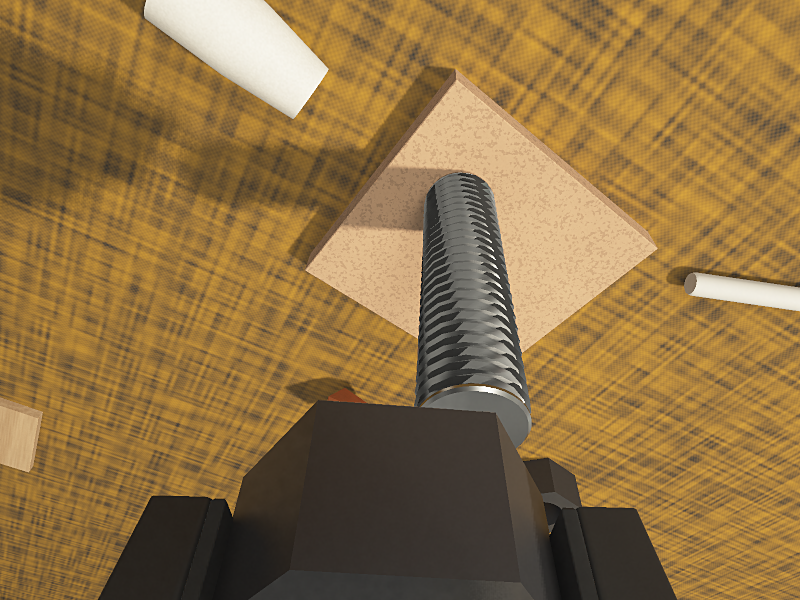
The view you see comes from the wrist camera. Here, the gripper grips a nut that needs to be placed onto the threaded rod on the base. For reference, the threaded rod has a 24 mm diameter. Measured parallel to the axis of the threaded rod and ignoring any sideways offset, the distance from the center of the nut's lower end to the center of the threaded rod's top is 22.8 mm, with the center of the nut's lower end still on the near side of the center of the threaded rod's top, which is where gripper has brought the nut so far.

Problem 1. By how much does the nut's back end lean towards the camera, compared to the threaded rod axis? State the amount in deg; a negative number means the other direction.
-2.9
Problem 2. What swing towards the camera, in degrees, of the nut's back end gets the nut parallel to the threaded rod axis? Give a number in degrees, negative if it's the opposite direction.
2.9
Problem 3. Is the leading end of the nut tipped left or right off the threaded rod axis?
Left
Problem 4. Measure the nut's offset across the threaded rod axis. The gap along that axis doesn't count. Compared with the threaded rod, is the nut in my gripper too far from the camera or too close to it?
It's too close to the camera.
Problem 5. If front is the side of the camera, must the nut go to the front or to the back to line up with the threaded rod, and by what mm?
To the back, 15 mm.
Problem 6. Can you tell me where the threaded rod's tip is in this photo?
[472, 428]
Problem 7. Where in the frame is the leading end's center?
[394, 485]
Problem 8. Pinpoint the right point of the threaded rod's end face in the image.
[528, 429]
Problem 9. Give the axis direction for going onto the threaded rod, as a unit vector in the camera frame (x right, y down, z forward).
[0.06, -0.62, 0.78]
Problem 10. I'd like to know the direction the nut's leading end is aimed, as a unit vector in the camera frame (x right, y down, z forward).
[0.02, -0.66, 0.75]
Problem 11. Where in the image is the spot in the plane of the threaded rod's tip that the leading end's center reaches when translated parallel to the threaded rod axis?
[403, 373]
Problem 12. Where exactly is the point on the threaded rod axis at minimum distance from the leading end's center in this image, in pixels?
[479, 540]
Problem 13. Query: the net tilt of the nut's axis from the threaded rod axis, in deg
3.8
